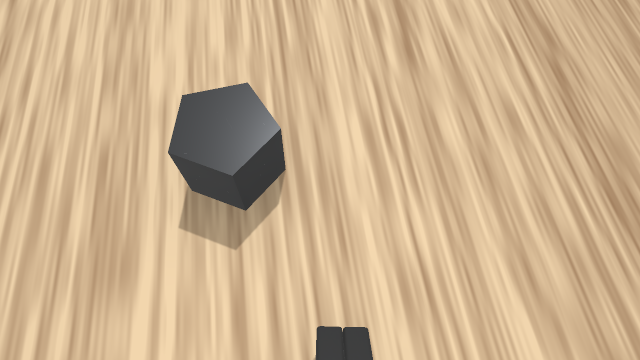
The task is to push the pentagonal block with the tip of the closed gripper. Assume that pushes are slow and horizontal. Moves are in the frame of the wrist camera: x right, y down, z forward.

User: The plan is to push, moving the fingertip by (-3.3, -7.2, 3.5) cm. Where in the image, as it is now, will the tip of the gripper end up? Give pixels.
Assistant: (257, 136)

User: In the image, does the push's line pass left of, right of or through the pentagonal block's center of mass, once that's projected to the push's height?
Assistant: Right of it

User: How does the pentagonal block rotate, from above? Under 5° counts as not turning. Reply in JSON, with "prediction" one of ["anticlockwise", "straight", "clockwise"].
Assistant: {"prediction": "anticlockwise"}

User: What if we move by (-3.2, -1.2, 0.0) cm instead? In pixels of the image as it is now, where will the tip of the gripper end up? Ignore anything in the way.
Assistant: (242, 308)

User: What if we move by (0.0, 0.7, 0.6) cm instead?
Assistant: (340, 356)

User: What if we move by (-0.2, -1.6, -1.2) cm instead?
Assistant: (337, 306)

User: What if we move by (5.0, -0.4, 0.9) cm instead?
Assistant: (481, 323)
